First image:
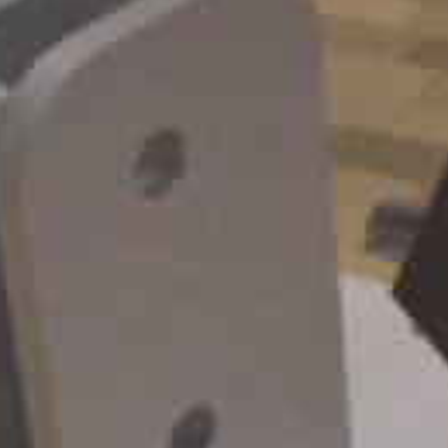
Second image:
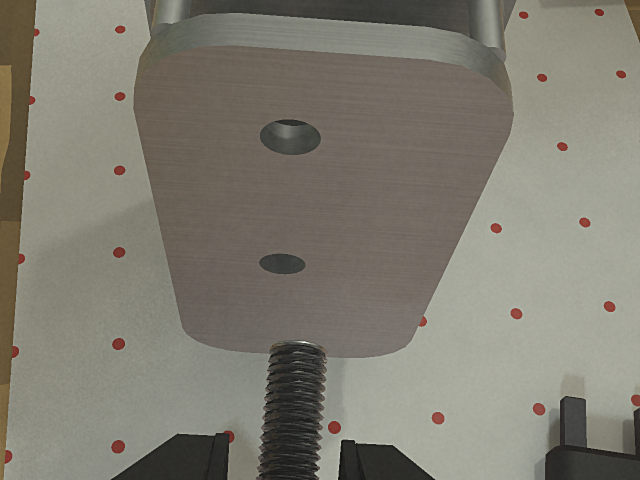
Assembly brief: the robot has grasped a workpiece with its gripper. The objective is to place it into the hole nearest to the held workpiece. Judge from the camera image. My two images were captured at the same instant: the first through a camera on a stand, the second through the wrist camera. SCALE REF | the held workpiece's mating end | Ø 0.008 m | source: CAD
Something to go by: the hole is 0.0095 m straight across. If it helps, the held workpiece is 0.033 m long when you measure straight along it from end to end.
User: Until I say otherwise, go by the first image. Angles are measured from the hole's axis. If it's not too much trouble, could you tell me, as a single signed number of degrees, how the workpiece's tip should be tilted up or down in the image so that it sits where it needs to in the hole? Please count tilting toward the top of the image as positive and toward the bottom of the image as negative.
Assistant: -2°
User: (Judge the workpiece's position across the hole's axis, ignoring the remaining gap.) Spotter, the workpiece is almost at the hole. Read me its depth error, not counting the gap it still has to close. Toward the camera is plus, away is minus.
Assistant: -1.0 mm
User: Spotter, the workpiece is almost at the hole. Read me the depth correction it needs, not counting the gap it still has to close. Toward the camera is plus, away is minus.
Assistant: +1.0 mm
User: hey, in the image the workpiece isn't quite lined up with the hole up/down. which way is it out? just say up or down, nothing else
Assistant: up
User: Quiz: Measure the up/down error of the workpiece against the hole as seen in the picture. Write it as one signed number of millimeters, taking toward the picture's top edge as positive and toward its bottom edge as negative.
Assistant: +3.3 mm
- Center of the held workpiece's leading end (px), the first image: [382, 223]
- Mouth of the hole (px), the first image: [159, 163]
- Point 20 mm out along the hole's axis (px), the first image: [274, 209]
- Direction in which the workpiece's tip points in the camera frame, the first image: [-0.77, -0.35, 0.54]
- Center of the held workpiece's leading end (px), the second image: [298, 349]
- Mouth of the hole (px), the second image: [290, 137]
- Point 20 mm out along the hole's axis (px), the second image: [283, 252]
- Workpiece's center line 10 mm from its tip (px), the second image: [292, 423]
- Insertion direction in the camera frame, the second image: [0.04, -0.89, 0.46]
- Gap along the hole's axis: 0.0353 m
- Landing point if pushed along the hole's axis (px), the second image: [309, 132]
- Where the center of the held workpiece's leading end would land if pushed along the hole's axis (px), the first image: [173, 142]
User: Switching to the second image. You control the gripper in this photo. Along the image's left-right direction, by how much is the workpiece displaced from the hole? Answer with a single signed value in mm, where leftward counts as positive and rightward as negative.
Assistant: -2.9 mm
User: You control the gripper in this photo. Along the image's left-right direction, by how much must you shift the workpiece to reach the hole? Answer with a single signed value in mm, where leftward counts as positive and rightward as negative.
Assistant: +2.9 mm
